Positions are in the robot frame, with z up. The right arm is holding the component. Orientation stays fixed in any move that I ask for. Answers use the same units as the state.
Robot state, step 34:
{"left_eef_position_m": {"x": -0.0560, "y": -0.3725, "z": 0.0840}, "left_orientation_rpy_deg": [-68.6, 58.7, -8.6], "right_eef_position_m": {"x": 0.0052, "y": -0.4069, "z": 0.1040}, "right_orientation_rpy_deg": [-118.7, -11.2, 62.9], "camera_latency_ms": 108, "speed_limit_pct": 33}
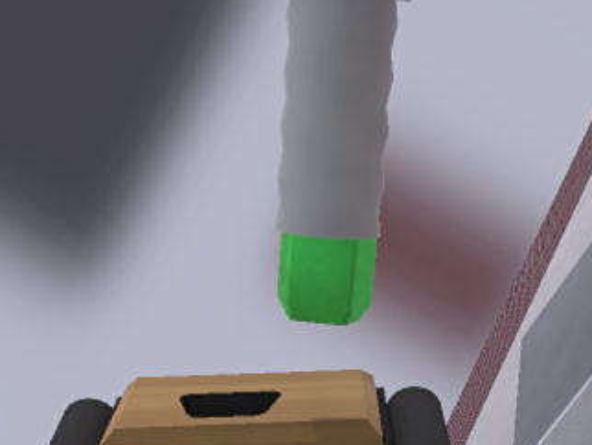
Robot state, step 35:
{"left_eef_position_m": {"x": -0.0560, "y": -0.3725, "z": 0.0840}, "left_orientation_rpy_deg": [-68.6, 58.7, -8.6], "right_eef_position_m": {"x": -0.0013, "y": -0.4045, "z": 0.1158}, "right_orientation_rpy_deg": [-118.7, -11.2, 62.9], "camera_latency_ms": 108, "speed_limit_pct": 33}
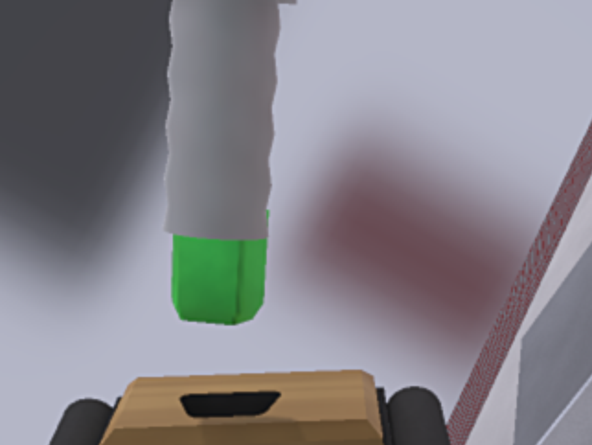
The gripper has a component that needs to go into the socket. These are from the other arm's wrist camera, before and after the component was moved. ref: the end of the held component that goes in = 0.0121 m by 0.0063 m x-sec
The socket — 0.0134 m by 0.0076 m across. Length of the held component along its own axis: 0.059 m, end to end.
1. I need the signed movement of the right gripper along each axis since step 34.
{"x": -0.0065, "y": 0.0024, "z": 0.0118}

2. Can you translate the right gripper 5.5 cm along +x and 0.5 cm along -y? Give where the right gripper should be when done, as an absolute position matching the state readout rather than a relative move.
{"x": 0.0537, "y": -0.4095, "z": 0.1158}
